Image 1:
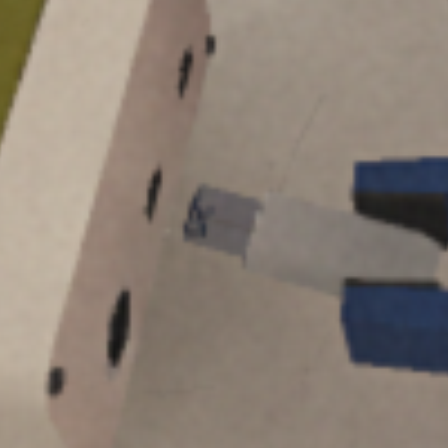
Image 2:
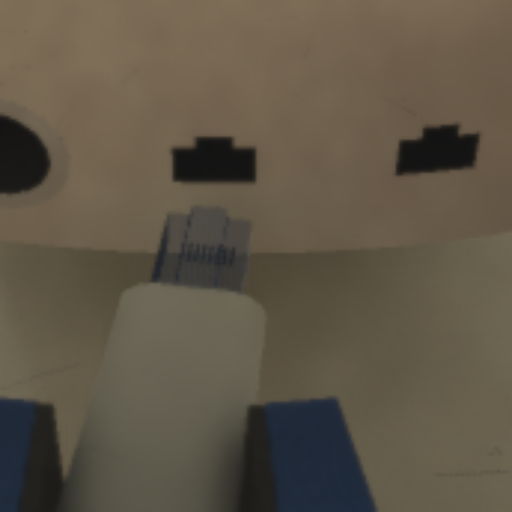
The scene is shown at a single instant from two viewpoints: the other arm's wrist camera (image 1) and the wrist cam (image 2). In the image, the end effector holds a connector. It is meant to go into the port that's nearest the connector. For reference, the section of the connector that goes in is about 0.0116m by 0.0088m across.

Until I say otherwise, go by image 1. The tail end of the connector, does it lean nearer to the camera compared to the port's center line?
No

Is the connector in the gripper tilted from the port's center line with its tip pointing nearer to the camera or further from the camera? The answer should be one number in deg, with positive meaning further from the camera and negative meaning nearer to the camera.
-2.8

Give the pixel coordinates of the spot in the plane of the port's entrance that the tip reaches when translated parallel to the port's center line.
(157, 207)

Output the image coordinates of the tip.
(191, 212)

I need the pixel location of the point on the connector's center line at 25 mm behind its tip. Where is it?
(298, 242)

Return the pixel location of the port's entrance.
(154, 194)

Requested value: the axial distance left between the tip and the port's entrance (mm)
8.0 mm

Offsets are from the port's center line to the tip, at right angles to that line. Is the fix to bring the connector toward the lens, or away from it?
Toward the lens, 5.0 mm.

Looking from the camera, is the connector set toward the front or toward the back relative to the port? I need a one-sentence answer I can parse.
It is set toward the back.

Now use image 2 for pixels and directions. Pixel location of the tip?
(209, 229)

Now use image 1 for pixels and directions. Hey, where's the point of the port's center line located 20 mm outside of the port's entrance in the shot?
(242, 205)

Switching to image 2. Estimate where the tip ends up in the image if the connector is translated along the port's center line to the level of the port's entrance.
(211, 193)

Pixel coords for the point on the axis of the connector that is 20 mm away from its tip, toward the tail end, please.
(187, 342)

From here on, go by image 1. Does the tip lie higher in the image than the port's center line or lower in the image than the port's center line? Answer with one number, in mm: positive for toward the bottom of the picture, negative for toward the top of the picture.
+2.9

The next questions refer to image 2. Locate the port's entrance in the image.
(214, 165)

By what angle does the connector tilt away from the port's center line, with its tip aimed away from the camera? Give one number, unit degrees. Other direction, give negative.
-6.3

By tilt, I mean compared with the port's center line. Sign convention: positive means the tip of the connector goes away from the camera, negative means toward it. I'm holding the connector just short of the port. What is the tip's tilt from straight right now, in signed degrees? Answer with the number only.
-6.3
